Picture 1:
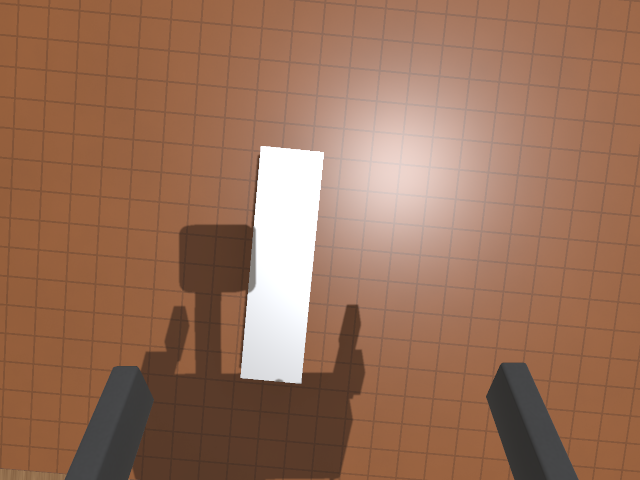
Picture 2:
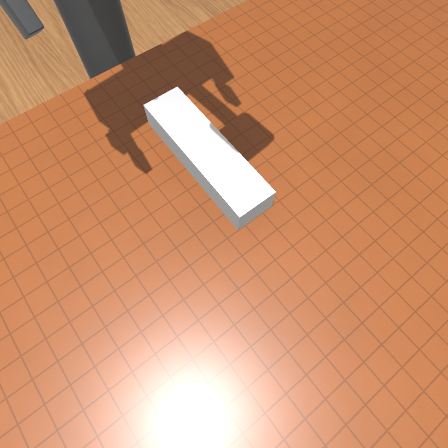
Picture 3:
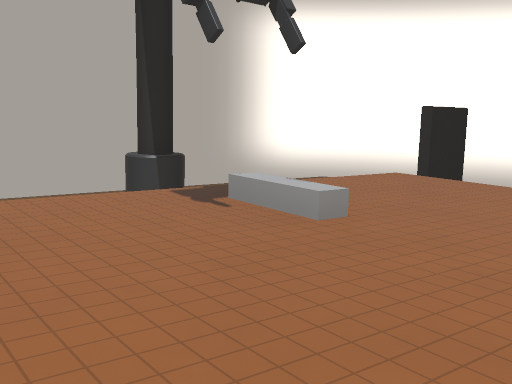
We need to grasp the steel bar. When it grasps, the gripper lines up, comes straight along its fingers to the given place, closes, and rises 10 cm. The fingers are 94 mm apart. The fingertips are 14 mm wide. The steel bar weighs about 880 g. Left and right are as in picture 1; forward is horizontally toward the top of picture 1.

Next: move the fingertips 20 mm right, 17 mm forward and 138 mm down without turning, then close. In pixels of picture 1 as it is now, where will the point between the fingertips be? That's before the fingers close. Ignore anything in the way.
(353, 259)

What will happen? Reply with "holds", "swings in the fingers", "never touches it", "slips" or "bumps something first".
bumps something first
